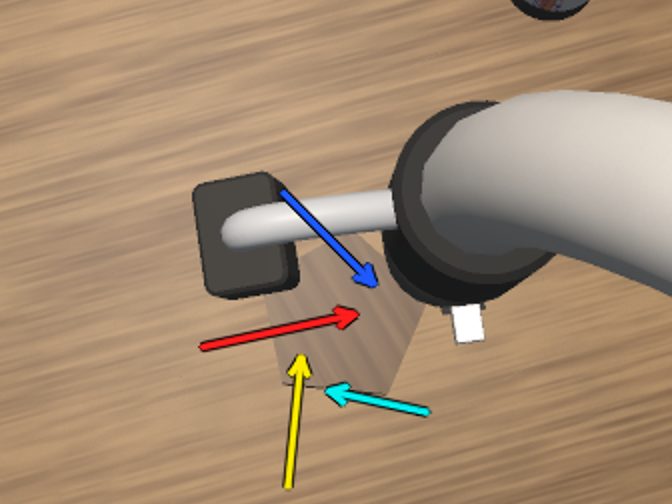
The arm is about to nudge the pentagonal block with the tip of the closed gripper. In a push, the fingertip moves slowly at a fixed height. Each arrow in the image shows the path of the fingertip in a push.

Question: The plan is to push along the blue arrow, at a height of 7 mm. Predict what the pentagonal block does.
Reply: It slides, and turns clockwise by about 35° (seen from above).
